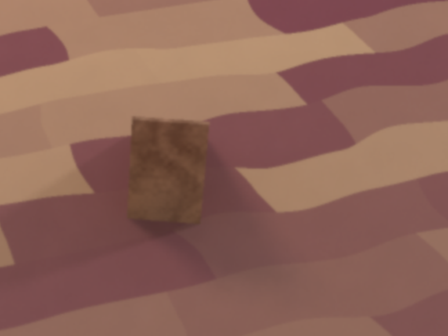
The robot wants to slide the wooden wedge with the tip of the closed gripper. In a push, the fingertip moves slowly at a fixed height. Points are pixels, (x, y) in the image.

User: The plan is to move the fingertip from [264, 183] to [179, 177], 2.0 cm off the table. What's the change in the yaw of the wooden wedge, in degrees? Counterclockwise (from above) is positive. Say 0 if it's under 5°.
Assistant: -24
